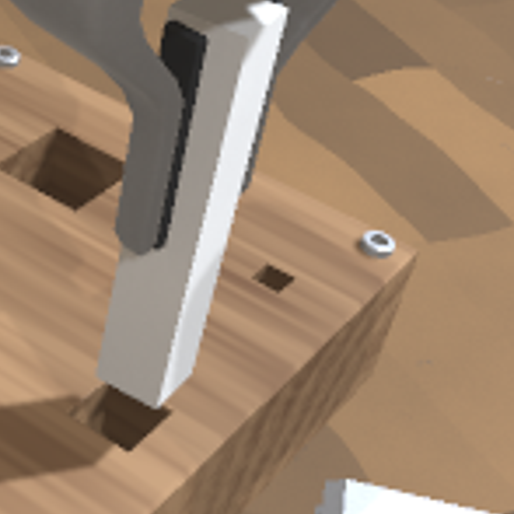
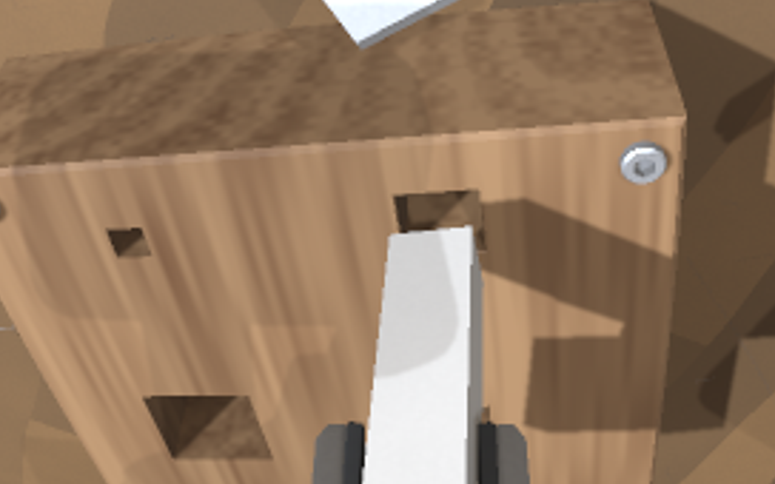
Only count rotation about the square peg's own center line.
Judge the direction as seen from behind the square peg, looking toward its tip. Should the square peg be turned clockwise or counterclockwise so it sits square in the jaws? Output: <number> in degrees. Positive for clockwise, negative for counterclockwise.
11
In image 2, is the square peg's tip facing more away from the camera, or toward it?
Away
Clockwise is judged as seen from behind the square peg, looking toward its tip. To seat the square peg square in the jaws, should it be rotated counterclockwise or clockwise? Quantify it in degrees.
11° clockwise
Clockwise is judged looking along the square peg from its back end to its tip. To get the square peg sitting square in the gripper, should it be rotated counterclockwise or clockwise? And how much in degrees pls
11° clockwise
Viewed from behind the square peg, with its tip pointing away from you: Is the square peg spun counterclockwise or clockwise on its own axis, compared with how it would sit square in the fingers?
Counterclockwise
